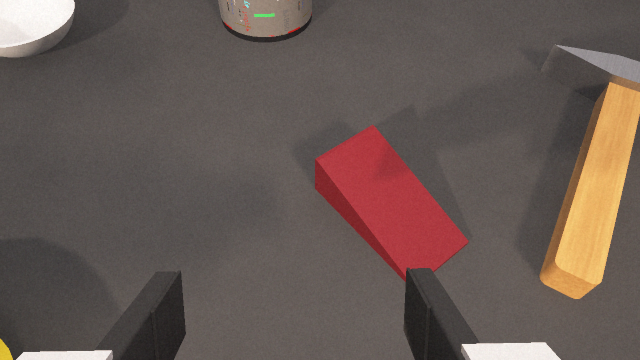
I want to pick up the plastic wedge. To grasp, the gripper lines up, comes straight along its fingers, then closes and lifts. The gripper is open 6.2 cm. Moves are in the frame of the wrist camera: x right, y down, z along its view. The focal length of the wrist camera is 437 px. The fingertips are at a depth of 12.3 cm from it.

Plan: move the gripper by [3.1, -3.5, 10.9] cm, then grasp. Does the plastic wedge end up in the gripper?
No.
